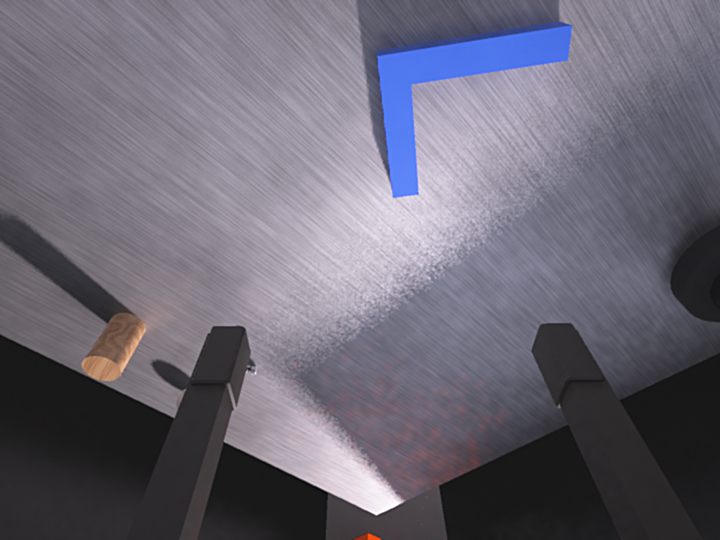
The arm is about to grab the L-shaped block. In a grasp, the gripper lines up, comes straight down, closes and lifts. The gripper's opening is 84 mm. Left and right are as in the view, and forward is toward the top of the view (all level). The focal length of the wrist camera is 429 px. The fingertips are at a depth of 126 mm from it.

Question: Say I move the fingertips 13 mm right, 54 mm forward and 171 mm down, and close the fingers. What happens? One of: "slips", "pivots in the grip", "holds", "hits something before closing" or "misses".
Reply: hits something before closing

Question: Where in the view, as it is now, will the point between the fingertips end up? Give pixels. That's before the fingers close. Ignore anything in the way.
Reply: [399, 41]

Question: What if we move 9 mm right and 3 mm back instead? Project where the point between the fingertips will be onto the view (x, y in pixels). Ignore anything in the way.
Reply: [422, 347]

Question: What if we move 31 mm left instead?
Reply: [286, 339]
